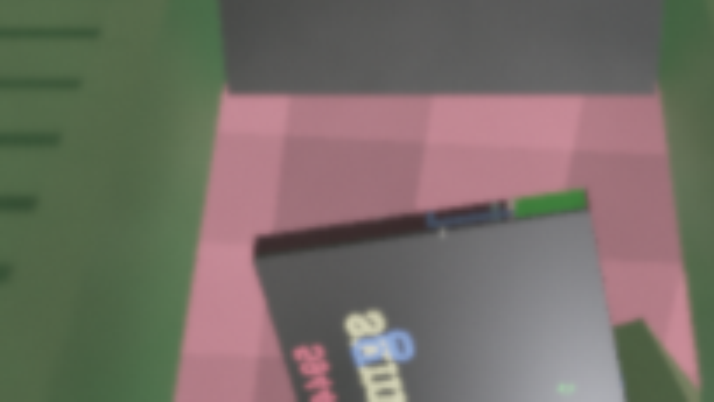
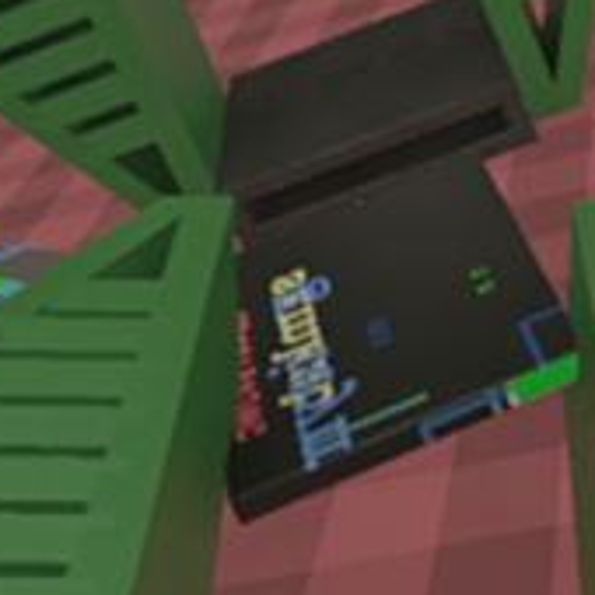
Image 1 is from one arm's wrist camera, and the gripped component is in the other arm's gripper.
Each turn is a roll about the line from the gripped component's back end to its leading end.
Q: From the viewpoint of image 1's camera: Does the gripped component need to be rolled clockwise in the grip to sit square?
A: No

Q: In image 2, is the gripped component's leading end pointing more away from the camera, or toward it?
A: Away

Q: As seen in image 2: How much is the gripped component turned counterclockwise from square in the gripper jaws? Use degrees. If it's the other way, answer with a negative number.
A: +21

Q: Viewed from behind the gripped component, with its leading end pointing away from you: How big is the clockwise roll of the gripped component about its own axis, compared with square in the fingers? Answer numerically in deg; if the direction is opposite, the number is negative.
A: -21
